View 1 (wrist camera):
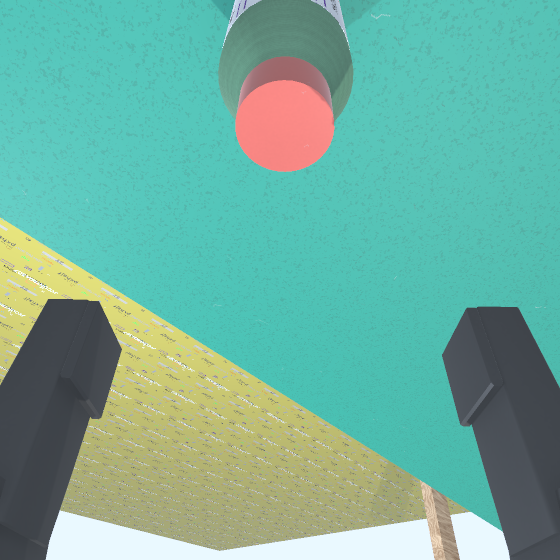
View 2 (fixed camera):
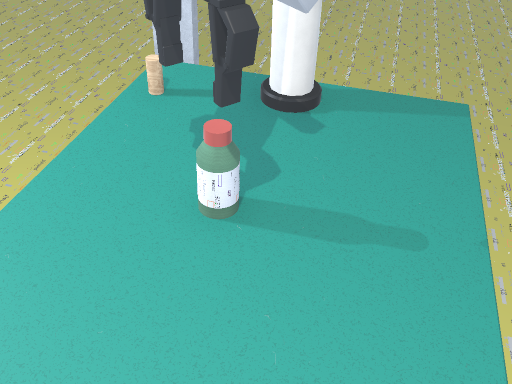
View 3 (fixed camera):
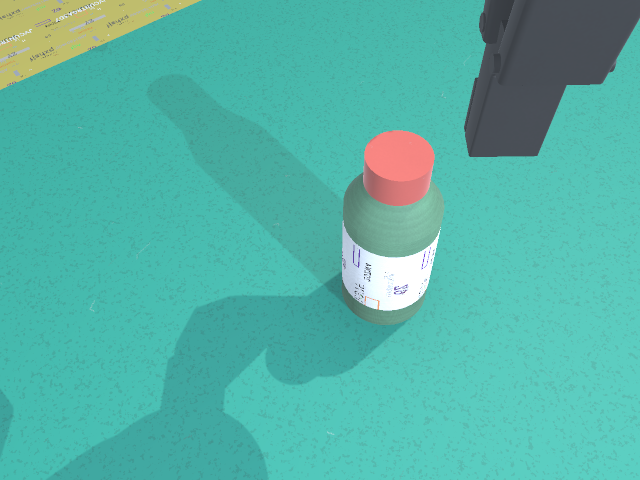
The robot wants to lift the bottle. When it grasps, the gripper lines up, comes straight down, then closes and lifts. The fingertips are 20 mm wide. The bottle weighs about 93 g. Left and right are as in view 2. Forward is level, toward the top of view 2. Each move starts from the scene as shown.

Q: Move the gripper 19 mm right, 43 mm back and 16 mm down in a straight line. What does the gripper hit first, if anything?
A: Nothing

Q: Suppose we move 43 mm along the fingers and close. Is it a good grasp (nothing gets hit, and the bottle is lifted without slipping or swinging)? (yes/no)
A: no

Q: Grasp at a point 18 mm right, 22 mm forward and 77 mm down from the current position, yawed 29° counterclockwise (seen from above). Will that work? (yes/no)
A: yes

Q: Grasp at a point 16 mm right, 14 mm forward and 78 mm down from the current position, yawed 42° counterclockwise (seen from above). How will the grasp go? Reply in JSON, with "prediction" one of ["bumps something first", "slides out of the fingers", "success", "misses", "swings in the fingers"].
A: {"prediction": "success"}

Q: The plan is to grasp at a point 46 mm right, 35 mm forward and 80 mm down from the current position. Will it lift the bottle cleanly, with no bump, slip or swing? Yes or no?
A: No

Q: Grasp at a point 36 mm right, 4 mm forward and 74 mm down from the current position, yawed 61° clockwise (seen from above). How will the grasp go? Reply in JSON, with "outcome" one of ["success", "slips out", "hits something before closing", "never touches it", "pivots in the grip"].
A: {"outcome": "slips out"}
